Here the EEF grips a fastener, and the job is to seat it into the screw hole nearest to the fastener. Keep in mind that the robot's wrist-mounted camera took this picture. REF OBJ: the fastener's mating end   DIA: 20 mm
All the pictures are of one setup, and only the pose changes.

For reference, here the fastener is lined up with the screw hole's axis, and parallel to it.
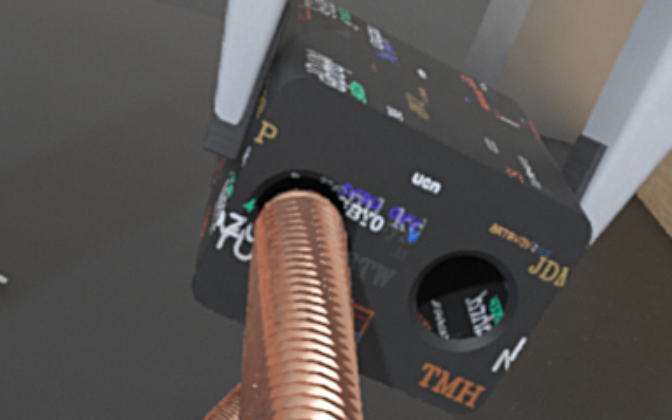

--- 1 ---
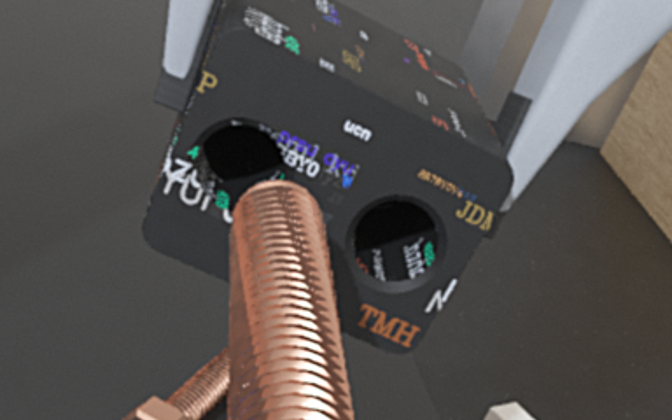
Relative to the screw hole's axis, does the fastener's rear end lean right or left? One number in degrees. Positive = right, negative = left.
+2.6
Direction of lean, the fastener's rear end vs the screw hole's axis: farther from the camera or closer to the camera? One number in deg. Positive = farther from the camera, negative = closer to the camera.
+1.2
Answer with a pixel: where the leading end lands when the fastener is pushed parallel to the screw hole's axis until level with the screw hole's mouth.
(279, 178)
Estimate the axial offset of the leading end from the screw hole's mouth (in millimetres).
28.1

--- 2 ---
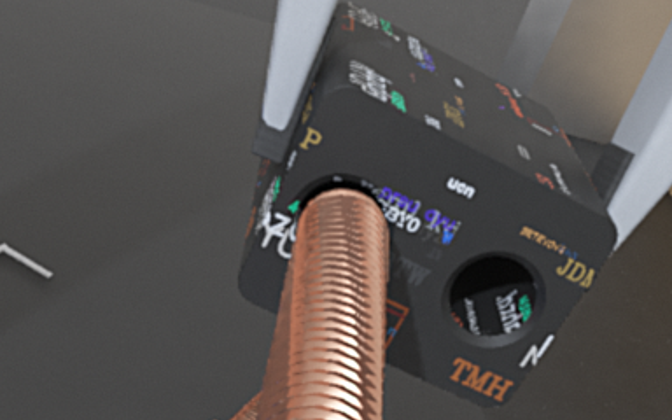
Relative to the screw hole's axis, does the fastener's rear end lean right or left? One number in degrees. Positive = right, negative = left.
-2.8
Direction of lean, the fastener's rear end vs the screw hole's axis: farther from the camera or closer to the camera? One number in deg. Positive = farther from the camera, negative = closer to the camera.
+0.1
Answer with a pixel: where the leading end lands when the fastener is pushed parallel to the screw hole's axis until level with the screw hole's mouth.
(342, 202)
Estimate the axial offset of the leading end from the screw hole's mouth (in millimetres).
18.1

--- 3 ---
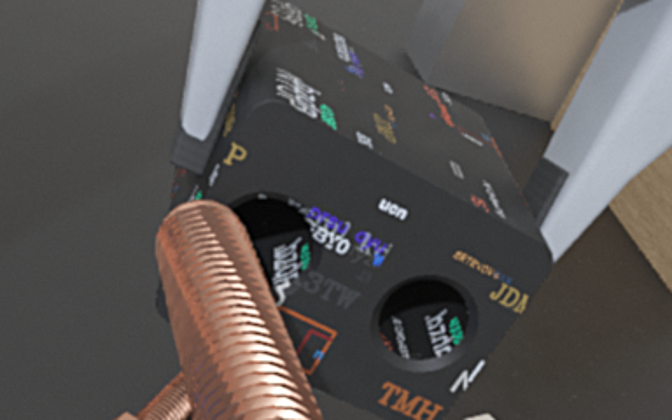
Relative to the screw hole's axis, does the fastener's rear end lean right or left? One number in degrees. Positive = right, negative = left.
+8.4
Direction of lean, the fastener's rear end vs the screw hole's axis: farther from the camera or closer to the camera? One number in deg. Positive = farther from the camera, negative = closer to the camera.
-3.7
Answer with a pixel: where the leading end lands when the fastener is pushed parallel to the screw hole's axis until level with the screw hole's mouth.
(201, 237)
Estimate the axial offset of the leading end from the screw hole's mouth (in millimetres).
3.0

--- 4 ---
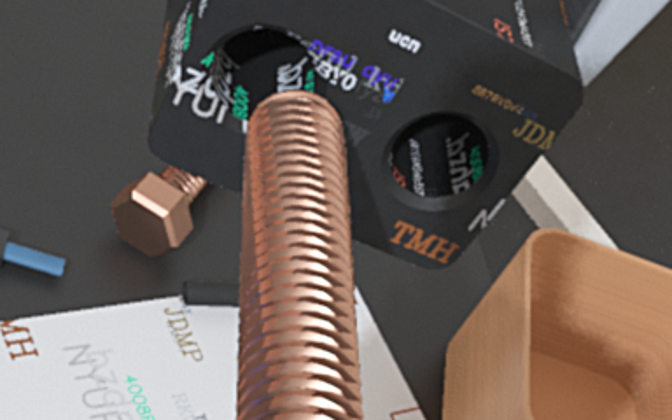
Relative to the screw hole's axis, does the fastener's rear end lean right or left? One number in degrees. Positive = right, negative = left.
+0.6
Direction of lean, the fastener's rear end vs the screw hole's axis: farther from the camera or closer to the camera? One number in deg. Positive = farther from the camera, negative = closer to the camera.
-5.2
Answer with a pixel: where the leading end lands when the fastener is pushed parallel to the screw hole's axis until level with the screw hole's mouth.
(295, 116)
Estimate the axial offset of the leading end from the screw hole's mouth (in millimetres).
5.6

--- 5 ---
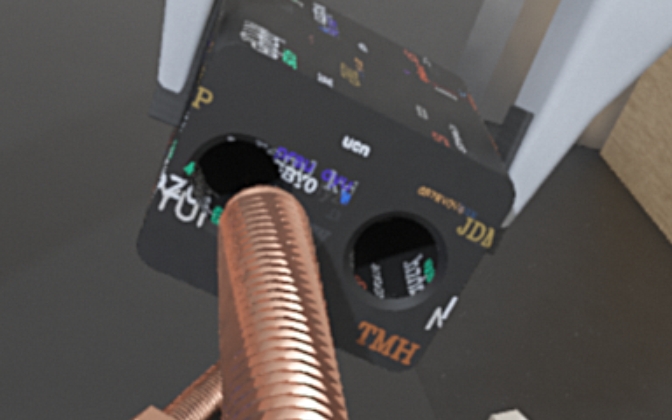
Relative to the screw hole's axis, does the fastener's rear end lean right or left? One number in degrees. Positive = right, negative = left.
+3.9
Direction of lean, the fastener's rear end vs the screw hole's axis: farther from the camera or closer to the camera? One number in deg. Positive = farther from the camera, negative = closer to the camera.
+0.2
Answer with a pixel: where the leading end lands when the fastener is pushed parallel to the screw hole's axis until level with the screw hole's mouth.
(266, 194)
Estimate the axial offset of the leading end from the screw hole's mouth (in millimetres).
21.4

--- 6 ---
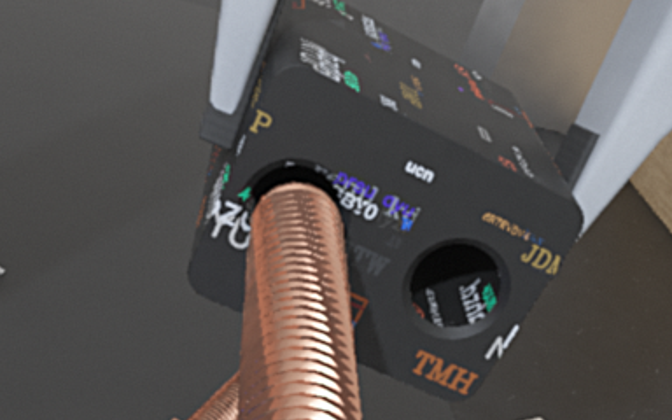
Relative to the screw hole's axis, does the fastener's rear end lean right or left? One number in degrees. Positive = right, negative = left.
+0.2
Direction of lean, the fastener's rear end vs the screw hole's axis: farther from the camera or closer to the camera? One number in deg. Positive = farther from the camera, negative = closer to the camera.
+0.6
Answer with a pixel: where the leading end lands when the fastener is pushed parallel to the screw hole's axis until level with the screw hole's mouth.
(296, 213)
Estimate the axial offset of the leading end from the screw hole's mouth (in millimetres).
7.6

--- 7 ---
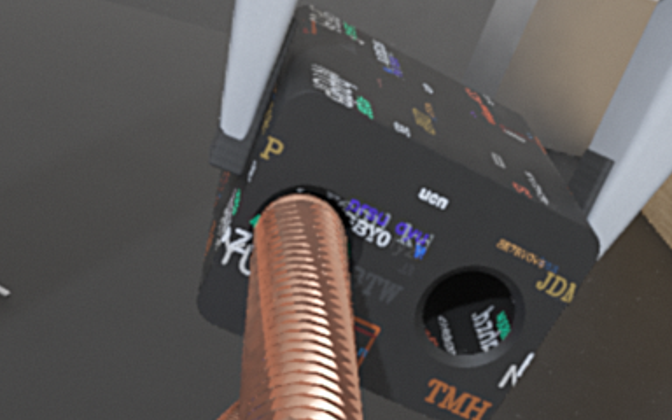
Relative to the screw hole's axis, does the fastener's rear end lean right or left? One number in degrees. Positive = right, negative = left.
0.0
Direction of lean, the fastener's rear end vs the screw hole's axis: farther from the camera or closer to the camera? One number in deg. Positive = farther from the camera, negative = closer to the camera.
0.0
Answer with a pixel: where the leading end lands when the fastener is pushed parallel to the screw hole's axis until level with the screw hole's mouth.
(299, 236)
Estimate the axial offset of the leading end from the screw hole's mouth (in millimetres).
0.6
